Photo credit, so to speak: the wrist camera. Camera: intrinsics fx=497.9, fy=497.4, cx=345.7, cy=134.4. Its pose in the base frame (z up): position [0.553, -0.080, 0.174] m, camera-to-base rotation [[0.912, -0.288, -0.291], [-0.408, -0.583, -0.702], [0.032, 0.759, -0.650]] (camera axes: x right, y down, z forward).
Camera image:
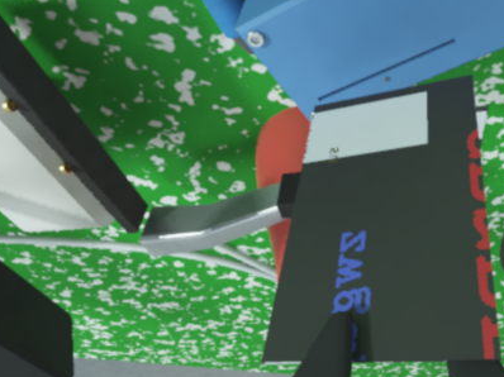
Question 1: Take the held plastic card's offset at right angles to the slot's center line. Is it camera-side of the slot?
Yes.
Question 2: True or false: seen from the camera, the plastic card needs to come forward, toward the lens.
False
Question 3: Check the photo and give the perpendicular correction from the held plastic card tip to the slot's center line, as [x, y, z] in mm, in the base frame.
[-3.0, -2.5, 0.3]
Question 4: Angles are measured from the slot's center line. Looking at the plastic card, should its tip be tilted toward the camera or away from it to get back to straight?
away
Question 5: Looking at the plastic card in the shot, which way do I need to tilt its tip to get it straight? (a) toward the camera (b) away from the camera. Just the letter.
b
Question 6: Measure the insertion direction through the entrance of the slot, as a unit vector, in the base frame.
[0.01, -0.13, -0.99]
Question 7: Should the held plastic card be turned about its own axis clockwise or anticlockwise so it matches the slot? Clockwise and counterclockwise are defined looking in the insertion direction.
Anticlockwise
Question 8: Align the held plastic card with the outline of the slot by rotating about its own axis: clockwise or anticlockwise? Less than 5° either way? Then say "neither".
Anticlockwise
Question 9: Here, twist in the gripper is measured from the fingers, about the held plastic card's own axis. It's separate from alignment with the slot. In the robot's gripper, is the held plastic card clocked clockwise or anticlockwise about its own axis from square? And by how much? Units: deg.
15° anticlockwise
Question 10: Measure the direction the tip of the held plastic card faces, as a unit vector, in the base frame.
[0.11, -0.08, -0.99]
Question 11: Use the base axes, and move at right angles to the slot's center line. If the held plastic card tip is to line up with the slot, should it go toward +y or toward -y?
-y
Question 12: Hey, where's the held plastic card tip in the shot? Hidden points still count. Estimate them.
[389, 91]
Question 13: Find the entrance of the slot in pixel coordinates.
[383, 71]
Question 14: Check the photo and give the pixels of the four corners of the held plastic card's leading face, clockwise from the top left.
[318, 104], [467, 74], [468, 76], [319, 106]
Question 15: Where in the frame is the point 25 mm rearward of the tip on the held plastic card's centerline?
[385, 148]
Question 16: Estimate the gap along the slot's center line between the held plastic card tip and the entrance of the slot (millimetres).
15.9
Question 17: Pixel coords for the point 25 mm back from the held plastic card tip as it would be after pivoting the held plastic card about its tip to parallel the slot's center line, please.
[392, 144]
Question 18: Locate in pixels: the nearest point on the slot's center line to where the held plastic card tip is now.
[384, 99]
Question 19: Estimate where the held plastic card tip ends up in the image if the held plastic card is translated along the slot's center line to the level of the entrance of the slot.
[388, 63]
